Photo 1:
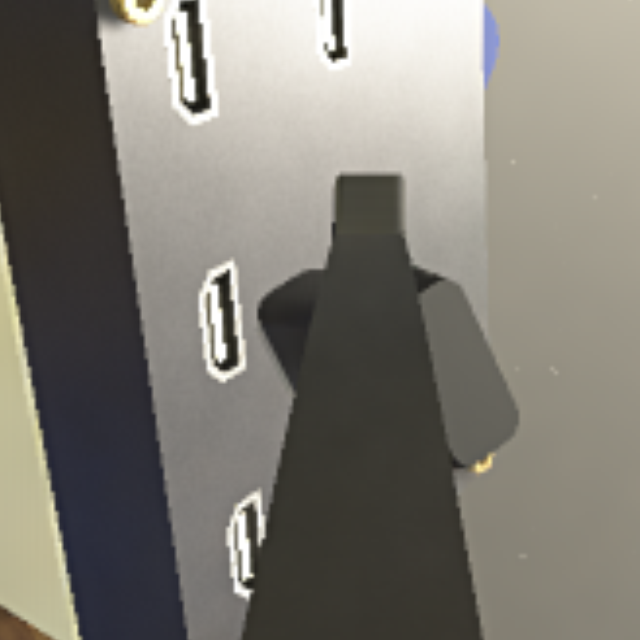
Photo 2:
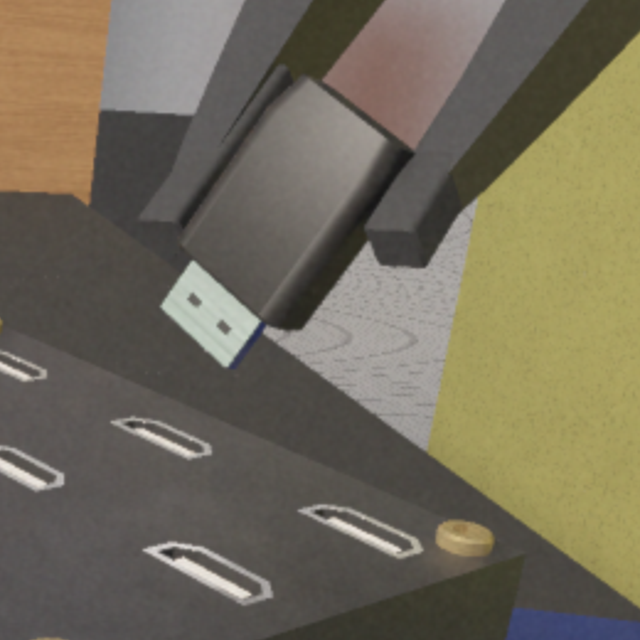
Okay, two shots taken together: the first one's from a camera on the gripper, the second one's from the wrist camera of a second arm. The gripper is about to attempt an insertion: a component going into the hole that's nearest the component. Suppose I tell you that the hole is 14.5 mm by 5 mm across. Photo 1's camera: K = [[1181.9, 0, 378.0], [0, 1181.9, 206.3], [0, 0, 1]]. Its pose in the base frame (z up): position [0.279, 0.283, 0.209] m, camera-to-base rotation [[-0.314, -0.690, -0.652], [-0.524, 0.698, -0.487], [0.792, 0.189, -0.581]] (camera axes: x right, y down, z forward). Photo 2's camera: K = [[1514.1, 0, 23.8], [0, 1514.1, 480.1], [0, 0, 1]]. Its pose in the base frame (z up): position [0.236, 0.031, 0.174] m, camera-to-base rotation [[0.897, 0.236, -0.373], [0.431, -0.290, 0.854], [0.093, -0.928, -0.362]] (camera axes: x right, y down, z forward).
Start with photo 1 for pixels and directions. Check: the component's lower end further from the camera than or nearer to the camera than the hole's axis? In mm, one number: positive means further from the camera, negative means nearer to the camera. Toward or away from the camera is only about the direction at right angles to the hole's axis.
-3.1

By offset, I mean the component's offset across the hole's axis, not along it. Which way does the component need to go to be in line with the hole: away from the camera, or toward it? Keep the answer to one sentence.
It needs to go away from the camera.

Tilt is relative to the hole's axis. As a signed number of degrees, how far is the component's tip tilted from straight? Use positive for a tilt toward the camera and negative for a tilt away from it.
-26°

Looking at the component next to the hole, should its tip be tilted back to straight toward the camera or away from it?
Its tip should be tilted back toward the camera.

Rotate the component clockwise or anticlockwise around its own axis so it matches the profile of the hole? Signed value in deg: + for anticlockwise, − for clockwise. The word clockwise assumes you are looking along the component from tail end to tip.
-9

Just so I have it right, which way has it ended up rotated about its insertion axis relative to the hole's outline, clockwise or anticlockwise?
Anticlockwise

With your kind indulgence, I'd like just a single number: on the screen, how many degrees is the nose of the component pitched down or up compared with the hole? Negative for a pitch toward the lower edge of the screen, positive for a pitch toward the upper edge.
-6°

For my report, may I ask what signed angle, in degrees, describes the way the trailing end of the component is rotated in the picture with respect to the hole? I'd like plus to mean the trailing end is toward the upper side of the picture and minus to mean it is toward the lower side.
+6°
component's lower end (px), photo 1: [286, 356]
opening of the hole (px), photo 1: [221, 324]
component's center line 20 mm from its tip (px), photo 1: [368, 364]
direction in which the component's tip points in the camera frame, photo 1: [-0.52, 0.06, 0.85]
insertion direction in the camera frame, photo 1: [-0.79, -0.19, 0.58]
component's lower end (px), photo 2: [200, 339]
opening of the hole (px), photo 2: [165, 436]
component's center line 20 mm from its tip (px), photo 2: [283, 222]
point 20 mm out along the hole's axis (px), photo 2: [184, 301]
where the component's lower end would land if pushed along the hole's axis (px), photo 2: [186, 435]
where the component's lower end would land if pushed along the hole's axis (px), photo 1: [204, 327]

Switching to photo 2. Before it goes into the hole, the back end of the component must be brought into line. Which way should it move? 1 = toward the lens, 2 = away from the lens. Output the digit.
2

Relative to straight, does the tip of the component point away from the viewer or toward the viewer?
away
